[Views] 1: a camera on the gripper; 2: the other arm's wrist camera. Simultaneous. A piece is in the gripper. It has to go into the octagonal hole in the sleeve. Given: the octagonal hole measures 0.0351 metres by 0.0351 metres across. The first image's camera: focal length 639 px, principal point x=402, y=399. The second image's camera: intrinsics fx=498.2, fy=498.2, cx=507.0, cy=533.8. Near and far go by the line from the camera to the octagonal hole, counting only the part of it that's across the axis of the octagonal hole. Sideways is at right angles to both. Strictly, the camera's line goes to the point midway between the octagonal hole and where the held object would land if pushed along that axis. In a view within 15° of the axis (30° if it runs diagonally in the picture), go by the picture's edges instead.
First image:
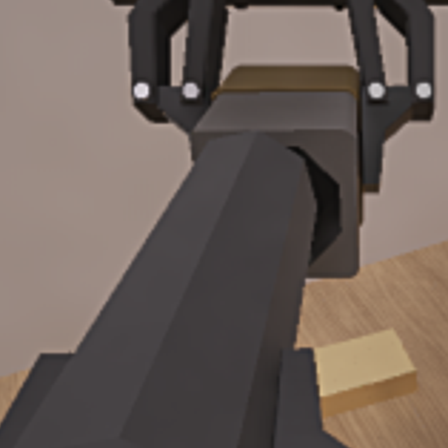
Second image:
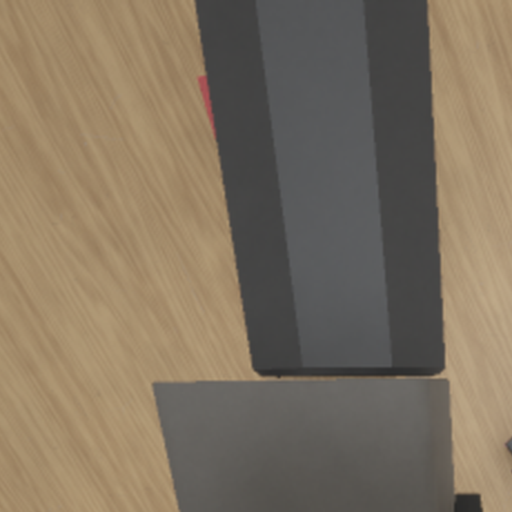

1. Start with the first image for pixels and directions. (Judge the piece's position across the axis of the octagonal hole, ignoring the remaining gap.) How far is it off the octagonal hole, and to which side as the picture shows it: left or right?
8.1 mm to the left
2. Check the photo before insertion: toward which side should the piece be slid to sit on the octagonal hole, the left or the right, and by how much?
The right, 8.1 mm
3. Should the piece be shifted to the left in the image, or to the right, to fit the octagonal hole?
It should be shifted to the right.
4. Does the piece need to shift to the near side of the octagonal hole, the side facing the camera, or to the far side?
far
